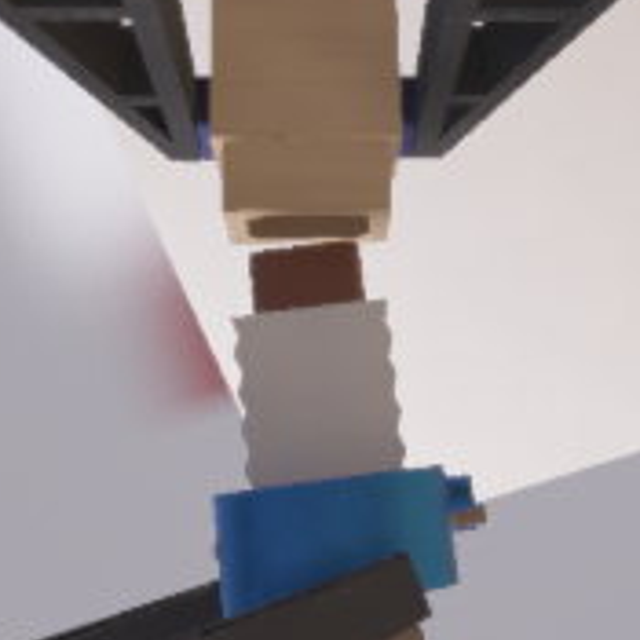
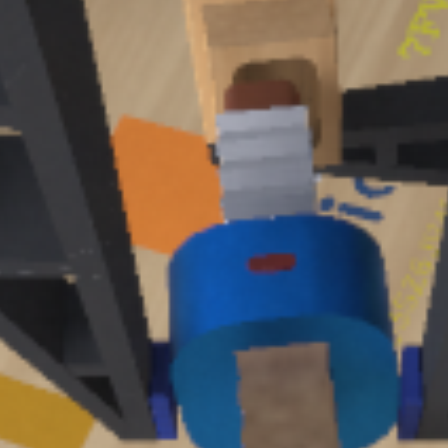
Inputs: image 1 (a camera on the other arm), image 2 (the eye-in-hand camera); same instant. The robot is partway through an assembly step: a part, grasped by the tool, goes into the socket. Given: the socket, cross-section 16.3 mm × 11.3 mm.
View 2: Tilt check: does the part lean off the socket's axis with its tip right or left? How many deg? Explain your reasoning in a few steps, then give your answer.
Tip at [265, 120]
50 mm back along its center line: [292, 429]
If it were straight, that would be at [324, 401]
The difference has a component of 37.8 px left
At about 8.66 px/mm, that's 37.8 / 8.66 = 4.4 mm
Its rear end leans asin(4.4 / 50) = 5° that way, so its tip points right
Answer: 5 degrees right
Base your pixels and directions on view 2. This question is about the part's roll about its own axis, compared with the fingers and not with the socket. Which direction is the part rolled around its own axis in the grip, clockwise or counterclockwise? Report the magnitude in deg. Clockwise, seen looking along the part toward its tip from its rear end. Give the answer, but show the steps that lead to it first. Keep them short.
Across its tip, its midline runs from [230, 123] to [300, 117]
Square in the fingers, that would run from [230, 121] to [300, 119]
So it's rolled about 5° counterclockwise
Answer: 5 degrees counterclockwise
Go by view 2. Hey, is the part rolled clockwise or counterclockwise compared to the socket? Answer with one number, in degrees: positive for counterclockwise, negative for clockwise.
3
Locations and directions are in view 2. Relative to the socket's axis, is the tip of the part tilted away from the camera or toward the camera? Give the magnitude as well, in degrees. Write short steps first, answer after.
If it were straight, the part would be seen about 39° from end-on
It's seen about 45° from end-on
Its rear end leans 45 - 39 = 6° away from the camera, so its tip points toward the camera
Answer: 6 degrees toward
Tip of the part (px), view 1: [304, 250]
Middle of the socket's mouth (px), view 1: [308, 227]
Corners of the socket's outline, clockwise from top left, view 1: [244, 216], [370, 214], [368, 237], [249, 239]
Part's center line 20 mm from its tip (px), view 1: [321, 400]
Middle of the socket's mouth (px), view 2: [277, 109]
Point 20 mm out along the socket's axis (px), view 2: [299, 209]
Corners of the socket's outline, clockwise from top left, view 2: [230, 64], [316, 55], [321, 151], [241, 161]
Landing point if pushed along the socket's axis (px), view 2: [262, 107]
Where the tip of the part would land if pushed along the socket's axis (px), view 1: [304, 231]
